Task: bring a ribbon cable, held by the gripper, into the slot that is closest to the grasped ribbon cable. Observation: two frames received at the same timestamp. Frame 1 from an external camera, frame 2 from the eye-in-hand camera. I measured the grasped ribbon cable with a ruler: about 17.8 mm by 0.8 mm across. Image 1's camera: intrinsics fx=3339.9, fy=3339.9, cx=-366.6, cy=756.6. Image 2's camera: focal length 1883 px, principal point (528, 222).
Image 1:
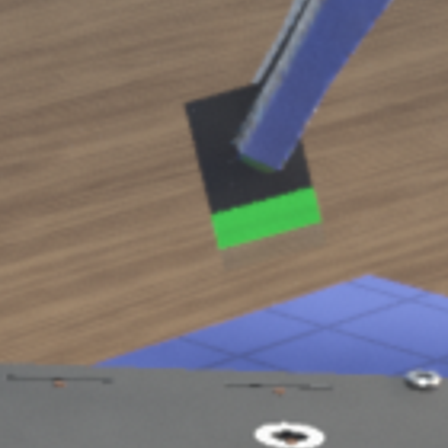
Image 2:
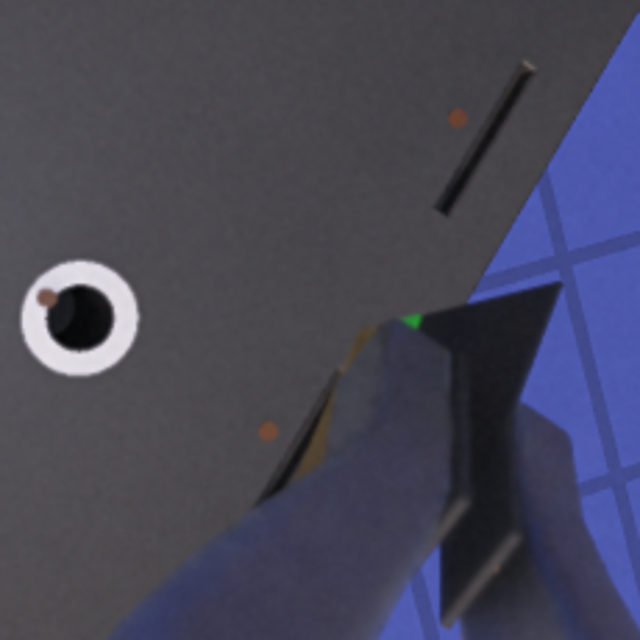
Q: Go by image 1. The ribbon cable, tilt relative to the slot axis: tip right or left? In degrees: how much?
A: right, 18.0 degrees
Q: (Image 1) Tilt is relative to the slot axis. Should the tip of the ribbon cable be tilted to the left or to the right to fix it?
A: The tip should be tilted to the left.
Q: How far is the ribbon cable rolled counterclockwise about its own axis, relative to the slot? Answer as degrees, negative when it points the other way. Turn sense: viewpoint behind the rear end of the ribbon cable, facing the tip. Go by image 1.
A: 1.7
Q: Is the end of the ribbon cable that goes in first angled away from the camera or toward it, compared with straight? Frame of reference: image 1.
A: toward
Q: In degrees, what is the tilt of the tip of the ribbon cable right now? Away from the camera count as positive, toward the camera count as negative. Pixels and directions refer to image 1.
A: -6.9°
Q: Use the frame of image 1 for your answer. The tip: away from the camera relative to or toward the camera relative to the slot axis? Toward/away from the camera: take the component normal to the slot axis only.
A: toward
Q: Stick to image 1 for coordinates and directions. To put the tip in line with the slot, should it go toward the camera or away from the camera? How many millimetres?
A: away, 6.7 mm
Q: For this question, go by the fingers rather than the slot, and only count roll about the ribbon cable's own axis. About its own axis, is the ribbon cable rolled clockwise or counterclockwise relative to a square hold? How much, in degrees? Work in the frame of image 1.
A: counterclockwise, 7.2 degrees
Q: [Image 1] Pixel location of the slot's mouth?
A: (277, 385)
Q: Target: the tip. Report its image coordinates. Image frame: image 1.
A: (275, 257)
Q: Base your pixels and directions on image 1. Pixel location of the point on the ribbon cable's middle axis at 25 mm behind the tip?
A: (241, 116)
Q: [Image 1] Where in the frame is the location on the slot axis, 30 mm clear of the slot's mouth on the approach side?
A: (292, 220)
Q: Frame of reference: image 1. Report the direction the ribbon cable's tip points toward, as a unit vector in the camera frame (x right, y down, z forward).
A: [0.28, 0.93, 0.25]
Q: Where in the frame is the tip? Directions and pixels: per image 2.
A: (326, 415)
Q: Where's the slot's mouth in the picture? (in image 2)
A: (299, 449)
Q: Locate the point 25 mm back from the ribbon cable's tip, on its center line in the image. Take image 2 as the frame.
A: (488, 385)
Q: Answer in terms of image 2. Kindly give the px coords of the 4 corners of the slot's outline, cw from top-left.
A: (338, 368), (351, 376), (258, 532), (245, 524)
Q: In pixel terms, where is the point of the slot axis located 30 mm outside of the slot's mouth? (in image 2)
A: (382, 486)
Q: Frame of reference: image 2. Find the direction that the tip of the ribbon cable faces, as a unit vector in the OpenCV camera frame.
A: [-0.60, 0.18, 0.78]
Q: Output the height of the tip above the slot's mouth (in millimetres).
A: 25.3 mm
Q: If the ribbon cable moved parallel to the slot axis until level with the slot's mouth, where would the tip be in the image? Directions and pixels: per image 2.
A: (262, 393)
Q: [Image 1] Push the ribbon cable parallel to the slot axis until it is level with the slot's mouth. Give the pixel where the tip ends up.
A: (263, 396)
